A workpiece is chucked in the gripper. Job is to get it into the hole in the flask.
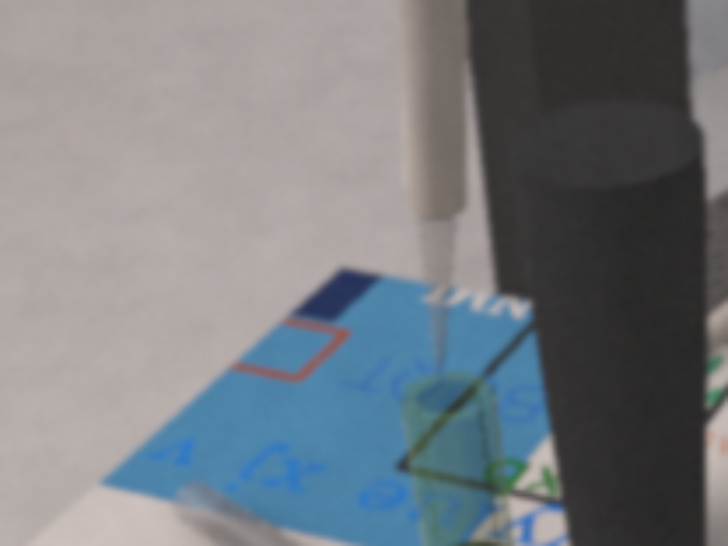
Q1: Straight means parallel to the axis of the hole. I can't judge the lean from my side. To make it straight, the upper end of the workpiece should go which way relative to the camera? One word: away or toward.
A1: away
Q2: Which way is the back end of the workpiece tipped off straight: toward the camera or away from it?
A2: The back end is tipped toward the camera.
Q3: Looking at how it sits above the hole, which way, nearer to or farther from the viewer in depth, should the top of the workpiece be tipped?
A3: Away from the viewer
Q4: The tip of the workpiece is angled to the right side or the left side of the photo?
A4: It is angled to the left side.
